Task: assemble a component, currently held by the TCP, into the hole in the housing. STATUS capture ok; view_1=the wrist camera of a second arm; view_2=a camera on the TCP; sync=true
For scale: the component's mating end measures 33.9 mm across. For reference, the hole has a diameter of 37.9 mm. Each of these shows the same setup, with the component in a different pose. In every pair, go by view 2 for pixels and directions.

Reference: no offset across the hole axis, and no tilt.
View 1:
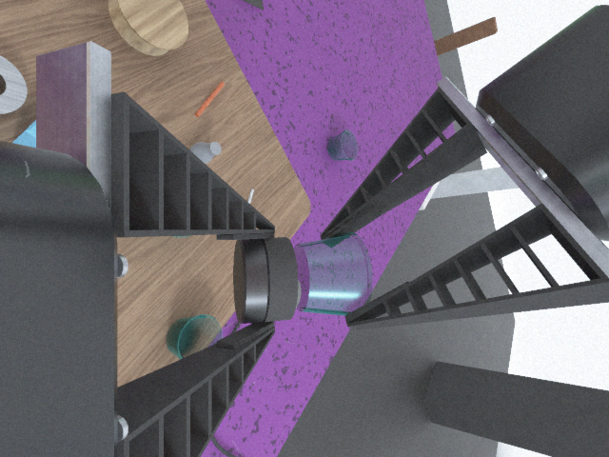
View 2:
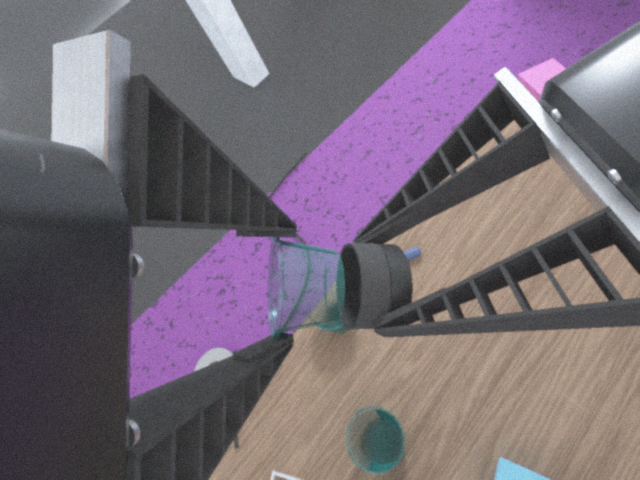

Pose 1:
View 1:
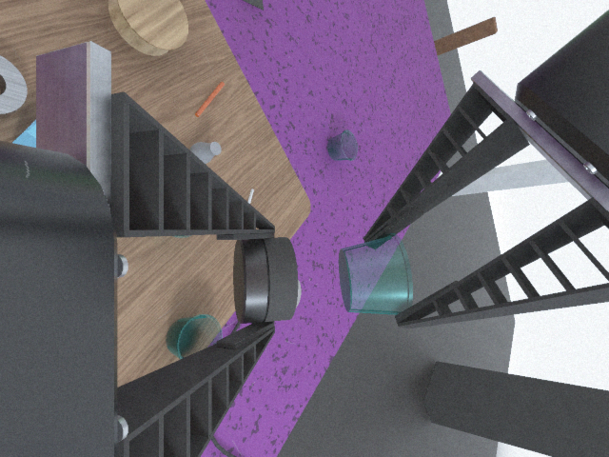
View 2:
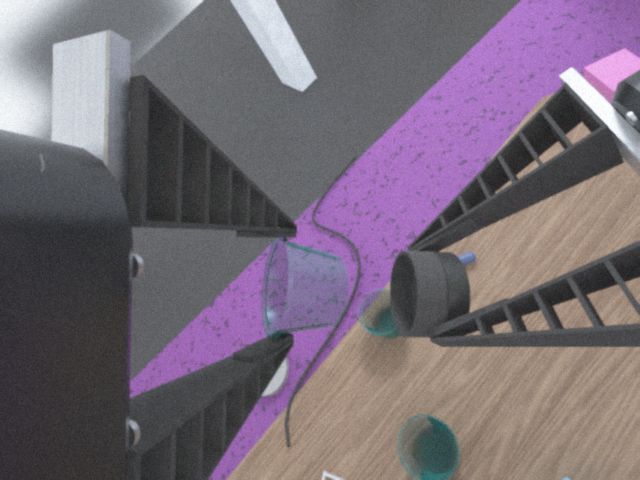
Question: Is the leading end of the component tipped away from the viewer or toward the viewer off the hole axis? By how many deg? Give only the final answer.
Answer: Away, 15 deg

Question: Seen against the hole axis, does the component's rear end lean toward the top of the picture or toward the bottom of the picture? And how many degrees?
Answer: Up, 3 deg

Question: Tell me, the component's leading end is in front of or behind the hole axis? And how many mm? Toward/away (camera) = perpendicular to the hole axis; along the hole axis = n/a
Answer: Behind, 4.4 mm

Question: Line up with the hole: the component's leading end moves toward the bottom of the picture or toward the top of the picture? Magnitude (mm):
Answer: Down, 0.8 mm

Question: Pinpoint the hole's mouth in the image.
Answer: x=402, y=293

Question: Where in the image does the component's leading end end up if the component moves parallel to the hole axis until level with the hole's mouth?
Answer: x=399, y=291

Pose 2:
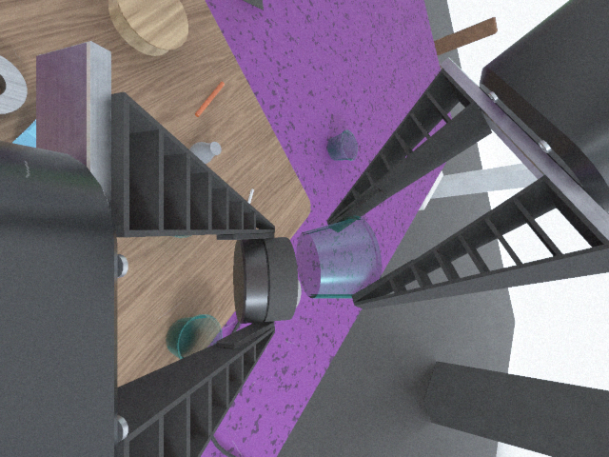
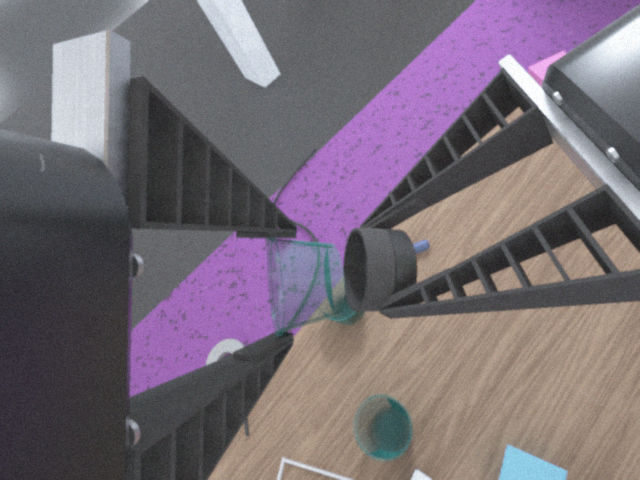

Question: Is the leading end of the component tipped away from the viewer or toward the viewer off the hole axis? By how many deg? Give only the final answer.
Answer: Away, 1 deg

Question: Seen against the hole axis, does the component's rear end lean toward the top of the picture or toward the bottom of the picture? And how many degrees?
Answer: Down, 6 deg

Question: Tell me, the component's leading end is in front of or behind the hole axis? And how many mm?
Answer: In front, 4.0 mm

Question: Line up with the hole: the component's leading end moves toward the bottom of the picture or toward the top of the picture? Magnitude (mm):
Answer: Up, 4.8 mm

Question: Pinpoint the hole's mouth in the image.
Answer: x=354, y=269

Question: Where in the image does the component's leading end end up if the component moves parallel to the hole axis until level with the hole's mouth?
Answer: x=356, y=279

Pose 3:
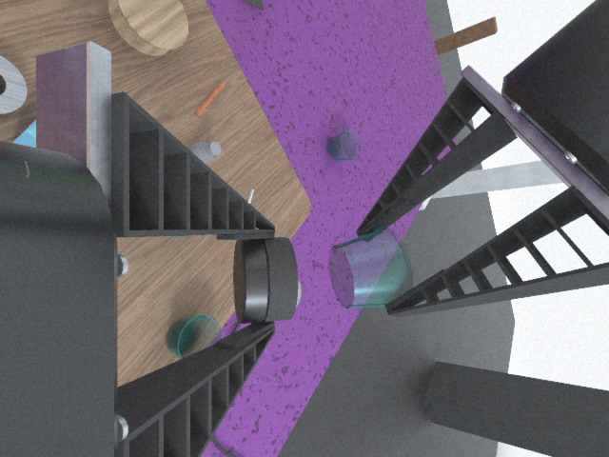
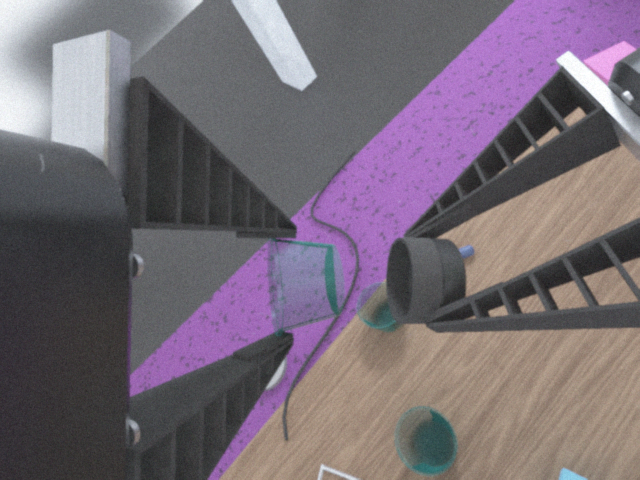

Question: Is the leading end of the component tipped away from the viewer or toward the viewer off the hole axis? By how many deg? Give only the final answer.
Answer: Away, 6 deg

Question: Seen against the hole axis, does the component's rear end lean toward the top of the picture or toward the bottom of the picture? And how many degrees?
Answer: Down, 6 deg

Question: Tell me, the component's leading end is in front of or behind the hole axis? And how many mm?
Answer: Behind, 2.1 mm

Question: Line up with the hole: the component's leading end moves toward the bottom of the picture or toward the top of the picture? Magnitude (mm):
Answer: Up, 0.4 mm

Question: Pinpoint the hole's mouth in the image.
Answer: x=398, y=280

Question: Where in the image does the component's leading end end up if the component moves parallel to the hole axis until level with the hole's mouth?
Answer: x=396, y=280

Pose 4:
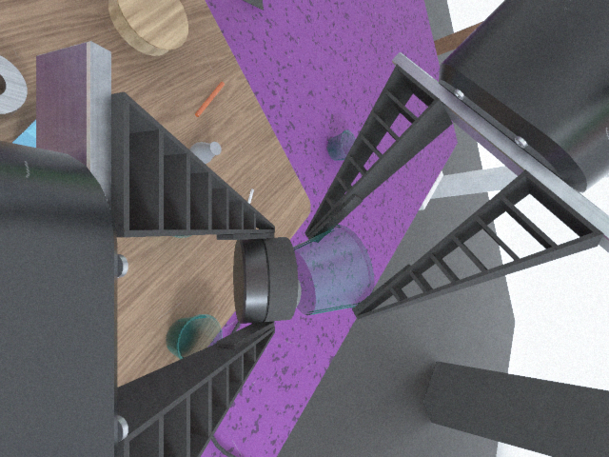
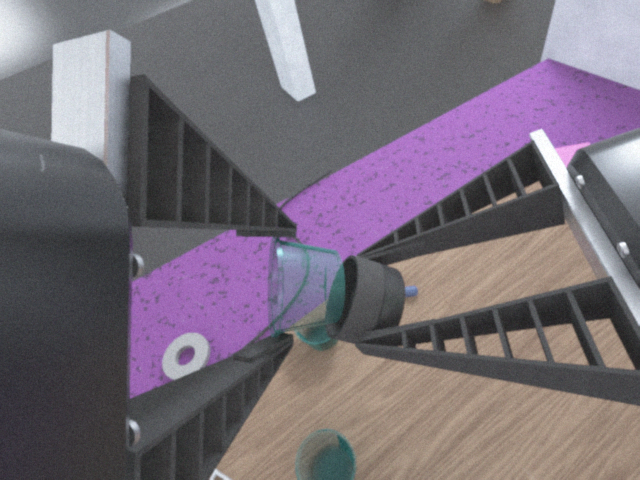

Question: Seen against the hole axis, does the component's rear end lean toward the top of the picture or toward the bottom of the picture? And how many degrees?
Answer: Down, 15 deg

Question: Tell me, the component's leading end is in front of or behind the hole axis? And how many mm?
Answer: In front, 2.2 mm

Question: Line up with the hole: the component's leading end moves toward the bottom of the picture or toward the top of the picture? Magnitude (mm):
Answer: Down, 3.7 mm

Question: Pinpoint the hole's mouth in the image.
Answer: x=340, y=295

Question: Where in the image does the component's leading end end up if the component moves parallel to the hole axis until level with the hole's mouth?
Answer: x=343, y=288
